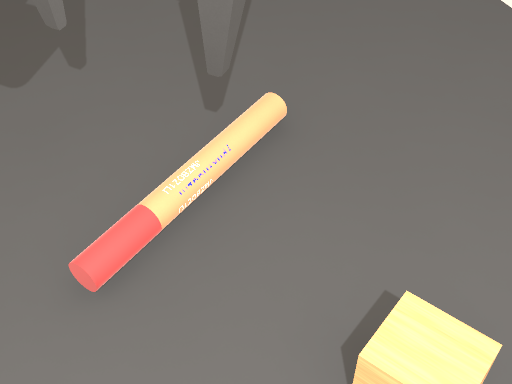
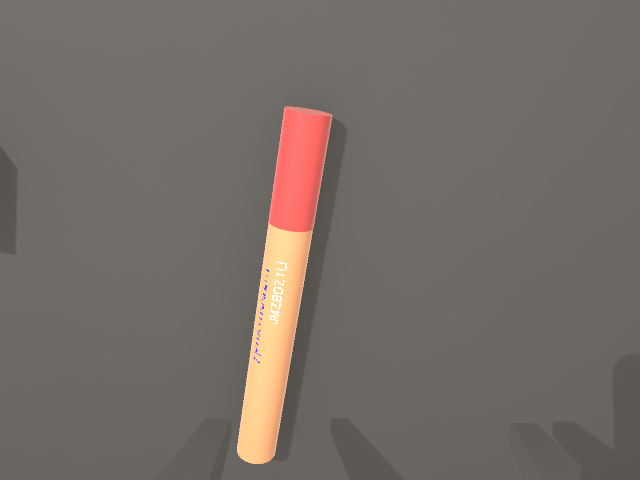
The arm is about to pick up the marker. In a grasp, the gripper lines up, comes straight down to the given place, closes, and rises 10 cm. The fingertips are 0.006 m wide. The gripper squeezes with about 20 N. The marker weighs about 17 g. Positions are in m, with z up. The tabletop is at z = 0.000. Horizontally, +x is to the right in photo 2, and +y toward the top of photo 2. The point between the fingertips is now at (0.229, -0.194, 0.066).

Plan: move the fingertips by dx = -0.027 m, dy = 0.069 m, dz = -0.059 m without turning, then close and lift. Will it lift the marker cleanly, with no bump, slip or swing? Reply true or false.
true

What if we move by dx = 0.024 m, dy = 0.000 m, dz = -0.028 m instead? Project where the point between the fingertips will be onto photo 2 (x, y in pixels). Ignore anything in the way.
(439, 373)

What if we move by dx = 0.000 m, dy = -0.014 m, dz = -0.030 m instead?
(363, 403)
